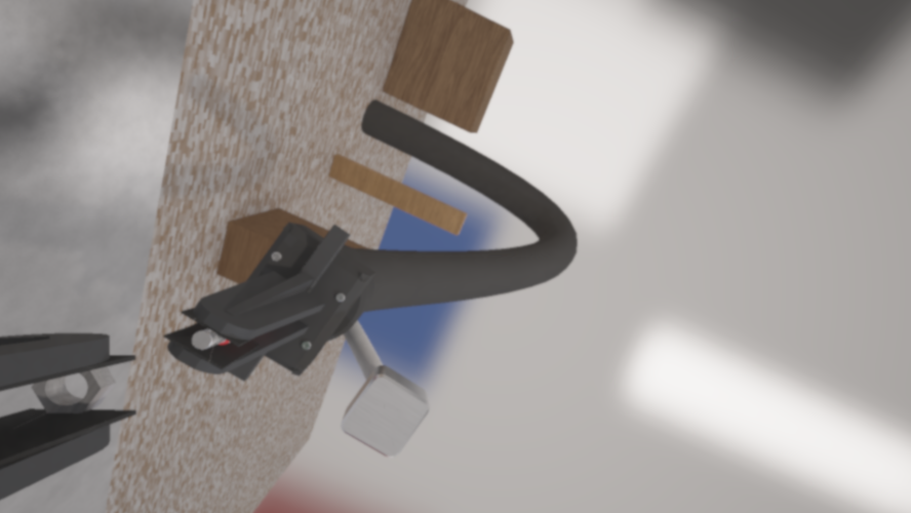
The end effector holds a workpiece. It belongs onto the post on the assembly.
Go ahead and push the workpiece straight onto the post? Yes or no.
Yes. It's lined up and straight, so slide it straight on.
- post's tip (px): (201, 340)
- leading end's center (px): (85, 381)
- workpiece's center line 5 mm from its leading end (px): (66, 387)
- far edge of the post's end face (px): (192, 343)
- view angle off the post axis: 22 degrees
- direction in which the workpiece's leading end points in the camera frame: [-0.23, -0.03, 0.97]
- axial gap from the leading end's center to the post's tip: 55 mm
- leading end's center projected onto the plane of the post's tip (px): (202, 341)
